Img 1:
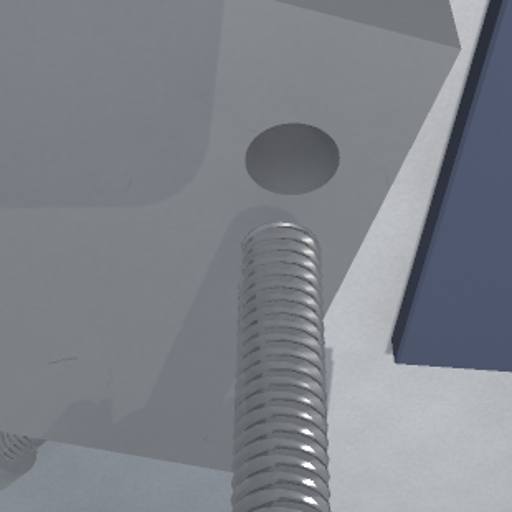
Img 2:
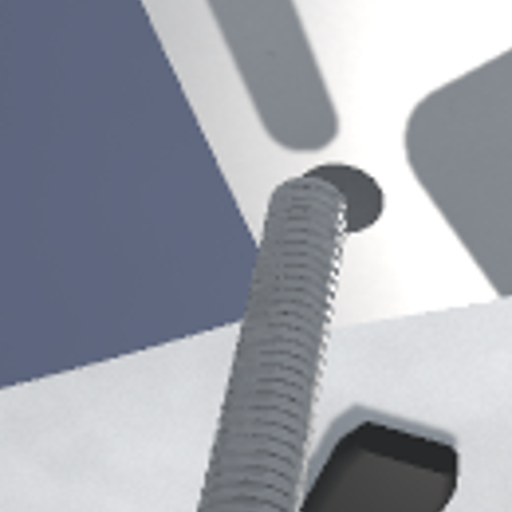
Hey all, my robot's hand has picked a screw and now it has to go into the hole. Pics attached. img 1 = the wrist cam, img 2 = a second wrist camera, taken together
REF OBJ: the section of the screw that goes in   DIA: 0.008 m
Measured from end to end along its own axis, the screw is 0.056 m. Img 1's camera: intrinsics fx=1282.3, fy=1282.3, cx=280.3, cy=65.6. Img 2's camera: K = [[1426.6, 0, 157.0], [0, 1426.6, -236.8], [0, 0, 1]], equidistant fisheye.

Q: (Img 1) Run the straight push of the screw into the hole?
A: Not yet. Move the screw 2 mm right and 5 mm to the near side. Then slide it straight in.
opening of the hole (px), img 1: (292, 159)
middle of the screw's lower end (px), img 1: (280, 248)
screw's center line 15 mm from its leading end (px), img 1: (280, 366)
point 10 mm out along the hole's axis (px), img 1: (296, 230)
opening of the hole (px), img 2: (339, 199)
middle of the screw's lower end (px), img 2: (308, 205)
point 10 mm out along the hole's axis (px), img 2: (324, 262)
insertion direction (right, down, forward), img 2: [0.24, -0.37, 0.90]
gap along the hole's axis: 7 mm
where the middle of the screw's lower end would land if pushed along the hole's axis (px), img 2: (319, 161)
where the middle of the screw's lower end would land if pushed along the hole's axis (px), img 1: (278, 197)
